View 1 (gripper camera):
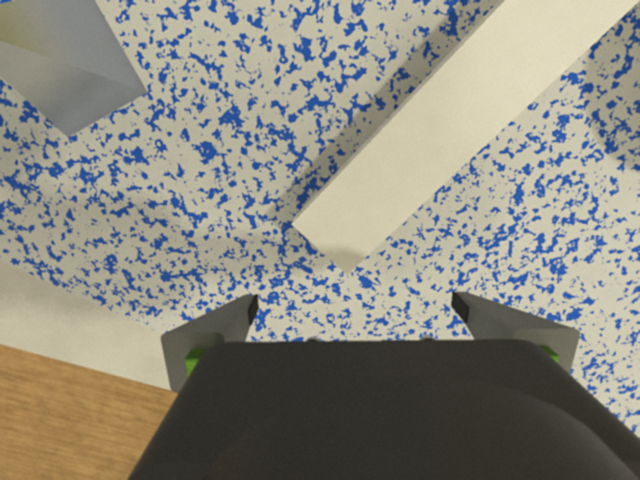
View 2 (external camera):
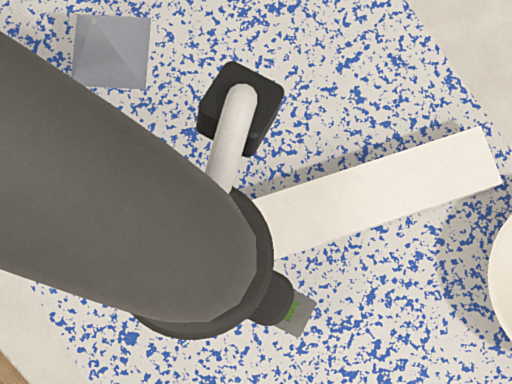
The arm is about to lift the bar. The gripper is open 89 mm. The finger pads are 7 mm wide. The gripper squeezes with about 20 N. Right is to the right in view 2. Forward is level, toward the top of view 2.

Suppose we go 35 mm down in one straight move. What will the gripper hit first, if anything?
Nothing
